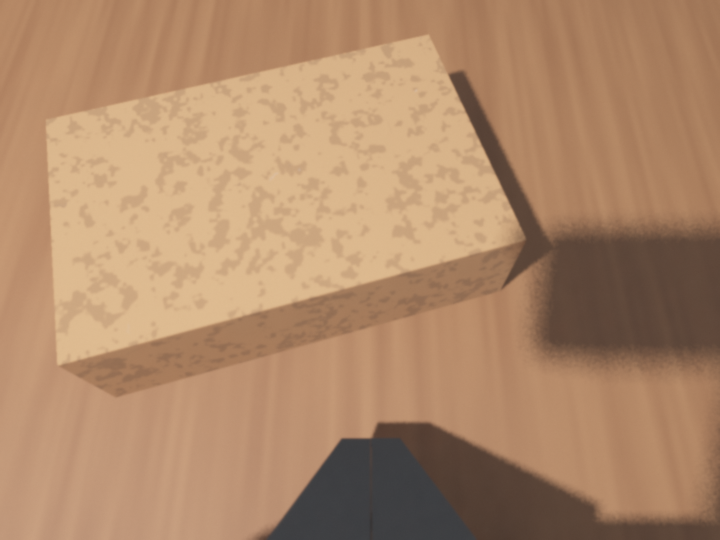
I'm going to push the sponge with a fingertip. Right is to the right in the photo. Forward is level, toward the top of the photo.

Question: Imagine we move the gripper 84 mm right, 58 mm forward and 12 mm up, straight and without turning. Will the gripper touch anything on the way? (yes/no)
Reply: no

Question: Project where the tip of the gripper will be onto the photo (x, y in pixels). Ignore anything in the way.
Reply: (714, 205)

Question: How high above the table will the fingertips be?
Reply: 21 mm

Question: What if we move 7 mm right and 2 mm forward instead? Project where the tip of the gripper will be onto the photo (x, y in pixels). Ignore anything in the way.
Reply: (401, 453)
